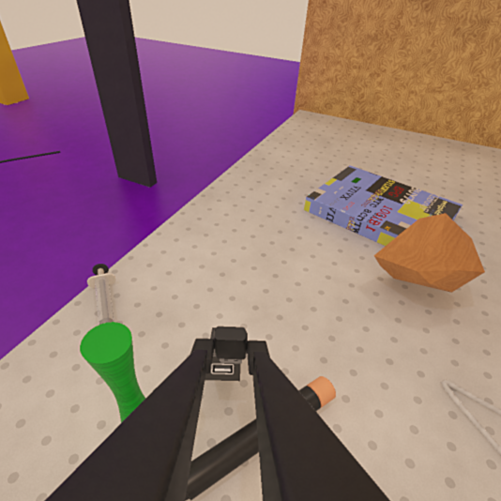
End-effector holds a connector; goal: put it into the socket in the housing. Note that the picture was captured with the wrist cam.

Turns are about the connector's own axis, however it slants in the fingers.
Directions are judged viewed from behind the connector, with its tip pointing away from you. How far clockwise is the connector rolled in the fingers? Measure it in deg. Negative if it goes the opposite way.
1
